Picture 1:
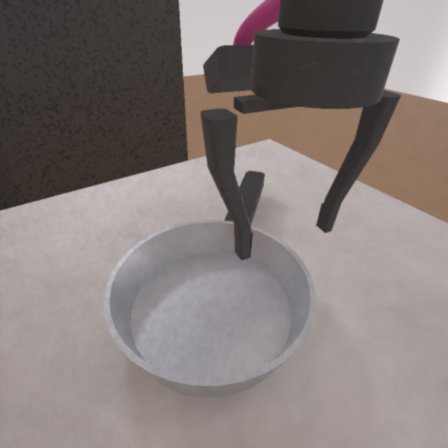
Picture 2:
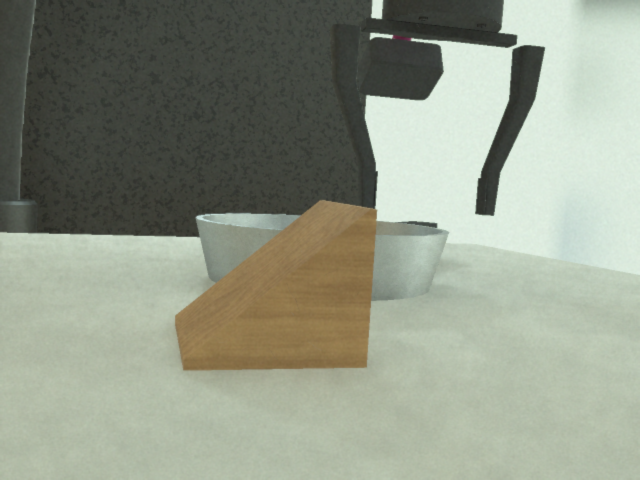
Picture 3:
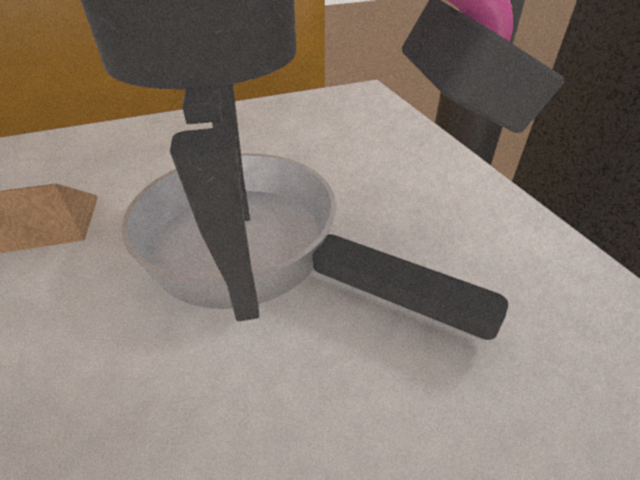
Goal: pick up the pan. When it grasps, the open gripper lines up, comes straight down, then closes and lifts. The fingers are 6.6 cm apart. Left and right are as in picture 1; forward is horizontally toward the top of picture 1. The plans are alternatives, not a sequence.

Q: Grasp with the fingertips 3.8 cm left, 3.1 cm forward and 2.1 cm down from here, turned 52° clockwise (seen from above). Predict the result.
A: A finger hits the pan on the way in.

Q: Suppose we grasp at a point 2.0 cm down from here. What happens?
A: It swings in the fingers, since they grip too far from its center of mass.

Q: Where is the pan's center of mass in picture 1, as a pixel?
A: [215, 291]

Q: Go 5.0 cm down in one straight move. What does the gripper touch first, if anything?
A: The pan
